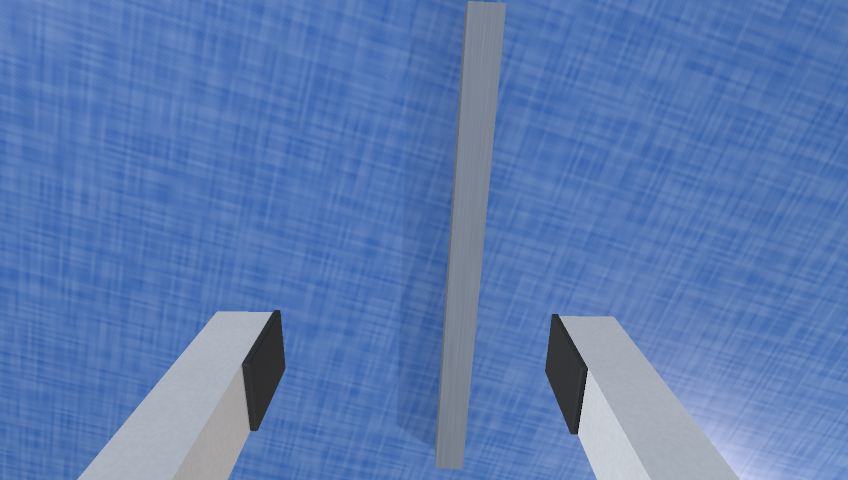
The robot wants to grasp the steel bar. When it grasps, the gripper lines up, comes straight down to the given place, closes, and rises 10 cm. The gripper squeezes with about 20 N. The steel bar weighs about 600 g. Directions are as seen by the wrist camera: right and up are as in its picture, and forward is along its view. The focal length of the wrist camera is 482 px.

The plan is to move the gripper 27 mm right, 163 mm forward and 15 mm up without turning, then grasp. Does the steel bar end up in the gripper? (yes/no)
yes
